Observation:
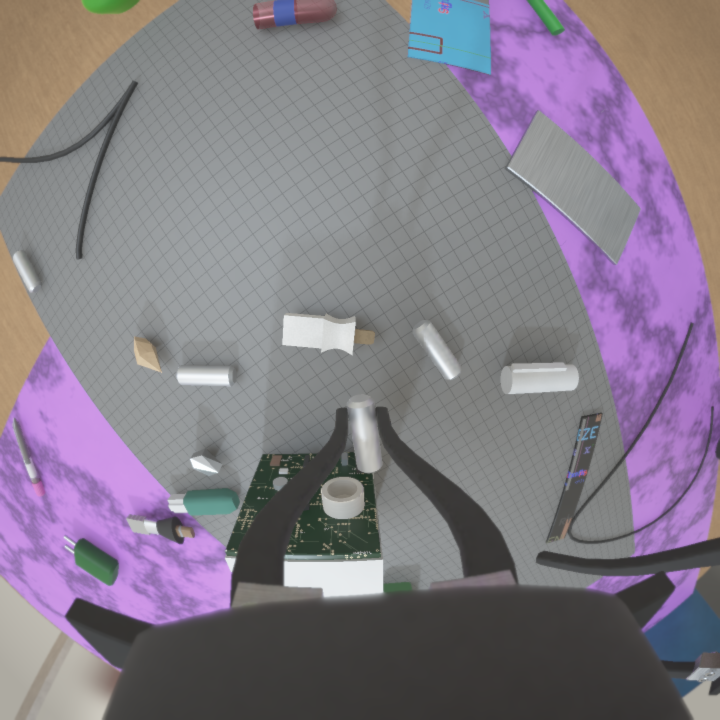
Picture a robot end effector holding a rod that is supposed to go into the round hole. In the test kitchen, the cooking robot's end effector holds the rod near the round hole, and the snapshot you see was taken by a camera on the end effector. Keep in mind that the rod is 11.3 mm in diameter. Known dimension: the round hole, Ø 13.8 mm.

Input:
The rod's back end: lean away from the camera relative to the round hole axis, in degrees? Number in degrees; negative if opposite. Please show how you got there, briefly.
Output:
If it were straight, the rod would be seen about 55° from end-on
It's seen about 54° from end-on
Its back end leans 55 - 54 = 1° nearer to the camera, so its tip points further from the camera
Answer: -1
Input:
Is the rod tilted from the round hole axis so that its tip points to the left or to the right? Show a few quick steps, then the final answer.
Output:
Tip at [370, 468]
30 mm back along its center line: [361, 408]
If it were straight, that would be at [367, 407]
The difference has a component of 6.6 px to the left
At about 2.47 px/mm, that's 6.6 / 2.47 = 2.7 mm
Its back end leans asin(2.7 / 30) = 5° that way, so its tip points to the right
Answer: right
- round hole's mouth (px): [342, 488]
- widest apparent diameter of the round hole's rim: 30 px
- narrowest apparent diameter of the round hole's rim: 18 px
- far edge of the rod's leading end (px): [369, 463]
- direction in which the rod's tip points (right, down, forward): [0.14, 0.95, 0.29]
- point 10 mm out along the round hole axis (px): [340, 471]
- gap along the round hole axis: 10.4 mm
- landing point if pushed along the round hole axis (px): [370, 486]
